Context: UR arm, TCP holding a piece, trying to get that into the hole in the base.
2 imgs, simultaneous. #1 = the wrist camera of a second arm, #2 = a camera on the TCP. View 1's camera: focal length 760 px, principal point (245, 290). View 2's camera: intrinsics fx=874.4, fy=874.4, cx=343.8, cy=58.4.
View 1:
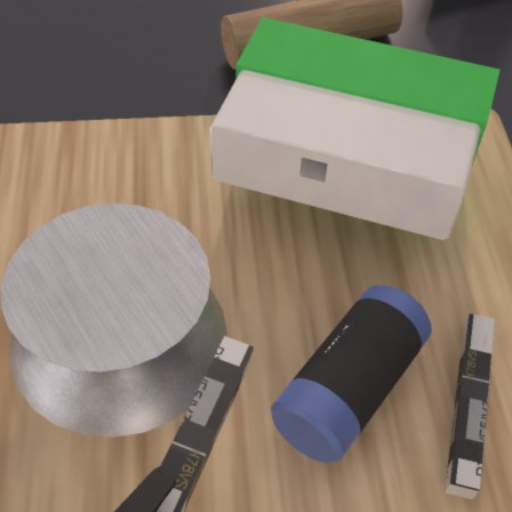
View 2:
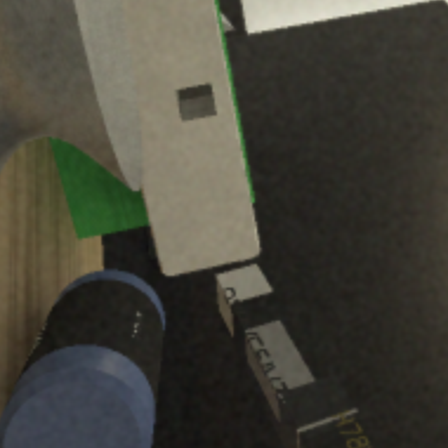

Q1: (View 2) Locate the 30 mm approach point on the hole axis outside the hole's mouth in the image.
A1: (202, 152)

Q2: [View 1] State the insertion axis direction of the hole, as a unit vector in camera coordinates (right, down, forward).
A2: [0.33, -0.77, 0.55]

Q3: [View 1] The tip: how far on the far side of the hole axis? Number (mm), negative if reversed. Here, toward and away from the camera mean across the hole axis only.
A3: -4.1

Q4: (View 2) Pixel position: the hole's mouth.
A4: (196, 102)

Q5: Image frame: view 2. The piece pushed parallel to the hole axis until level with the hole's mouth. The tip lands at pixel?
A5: (211, 100)

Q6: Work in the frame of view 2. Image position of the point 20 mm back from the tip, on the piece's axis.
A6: (278, 354)

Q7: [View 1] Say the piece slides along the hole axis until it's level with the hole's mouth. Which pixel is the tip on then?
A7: (314, 162)

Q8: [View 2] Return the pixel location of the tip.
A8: (242, 289)

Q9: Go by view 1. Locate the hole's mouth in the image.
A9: (313, 169)

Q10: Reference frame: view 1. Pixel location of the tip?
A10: (236, 351)

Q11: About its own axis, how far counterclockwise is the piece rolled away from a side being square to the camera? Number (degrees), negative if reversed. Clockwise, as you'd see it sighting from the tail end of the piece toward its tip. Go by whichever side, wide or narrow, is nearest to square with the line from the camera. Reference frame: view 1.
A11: +7

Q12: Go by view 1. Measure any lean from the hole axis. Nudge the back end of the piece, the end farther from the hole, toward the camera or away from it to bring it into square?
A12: Away from it

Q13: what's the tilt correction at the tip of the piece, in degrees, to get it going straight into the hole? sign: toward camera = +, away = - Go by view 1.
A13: +12°

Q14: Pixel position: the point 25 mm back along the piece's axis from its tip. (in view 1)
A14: (208, 411)

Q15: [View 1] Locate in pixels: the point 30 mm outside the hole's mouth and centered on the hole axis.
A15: (289, 227)

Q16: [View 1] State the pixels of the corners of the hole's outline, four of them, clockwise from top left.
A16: (301, 157), (327, 163), (324, 182), (299, 176)
